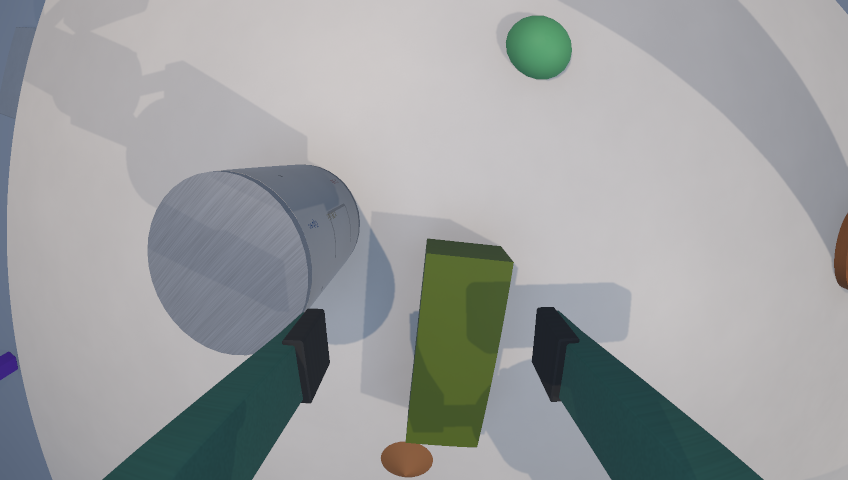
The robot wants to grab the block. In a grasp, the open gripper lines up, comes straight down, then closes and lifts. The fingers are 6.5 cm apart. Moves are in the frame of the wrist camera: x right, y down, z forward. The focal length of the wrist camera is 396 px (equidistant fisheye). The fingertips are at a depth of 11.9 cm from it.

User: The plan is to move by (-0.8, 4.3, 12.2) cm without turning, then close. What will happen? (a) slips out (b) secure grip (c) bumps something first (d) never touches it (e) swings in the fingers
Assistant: c

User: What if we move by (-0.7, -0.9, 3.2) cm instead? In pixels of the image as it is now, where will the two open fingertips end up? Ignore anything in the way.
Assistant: (329, 294) and (495, 293)

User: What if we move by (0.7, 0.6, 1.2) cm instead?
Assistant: (355, 345) and (542, 343)
